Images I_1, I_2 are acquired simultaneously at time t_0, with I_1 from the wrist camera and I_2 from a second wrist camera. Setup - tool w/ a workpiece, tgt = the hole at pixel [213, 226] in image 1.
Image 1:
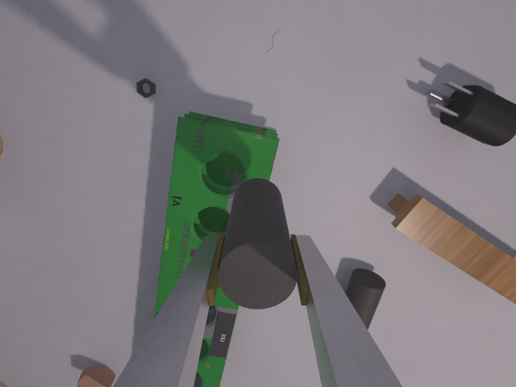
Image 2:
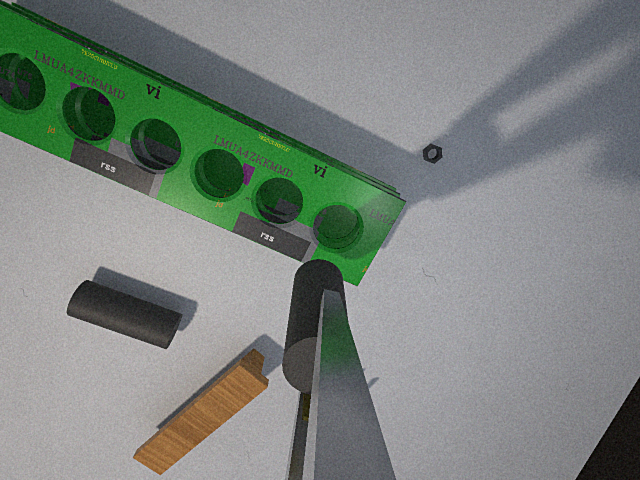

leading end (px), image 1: [257, 201]
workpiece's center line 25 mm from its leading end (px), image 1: [257, 223]
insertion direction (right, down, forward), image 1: [0.00, -0.36, 0.93]
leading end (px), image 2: [318, 281]
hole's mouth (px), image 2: [279, 202]
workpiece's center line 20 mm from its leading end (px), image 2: [318, 302]
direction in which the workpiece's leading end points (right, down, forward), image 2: [0.00, -0.36, 0.93]
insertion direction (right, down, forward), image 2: [0.00, -0.36, 0.93]
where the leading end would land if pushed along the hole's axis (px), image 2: [318, 258]
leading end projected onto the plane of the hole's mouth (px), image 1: [257, 183]
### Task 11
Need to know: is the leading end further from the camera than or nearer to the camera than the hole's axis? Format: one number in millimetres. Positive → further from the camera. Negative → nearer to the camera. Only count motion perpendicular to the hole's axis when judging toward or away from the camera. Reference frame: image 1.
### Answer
-32.4
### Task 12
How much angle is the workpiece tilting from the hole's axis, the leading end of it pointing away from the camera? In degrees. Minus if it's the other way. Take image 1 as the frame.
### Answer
0
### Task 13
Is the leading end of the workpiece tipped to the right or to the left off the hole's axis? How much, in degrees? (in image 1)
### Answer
0°
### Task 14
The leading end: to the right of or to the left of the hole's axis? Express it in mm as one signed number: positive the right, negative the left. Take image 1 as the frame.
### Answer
+21.1
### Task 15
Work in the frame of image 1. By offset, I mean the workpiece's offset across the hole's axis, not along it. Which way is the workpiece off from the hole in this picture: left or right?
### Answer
right
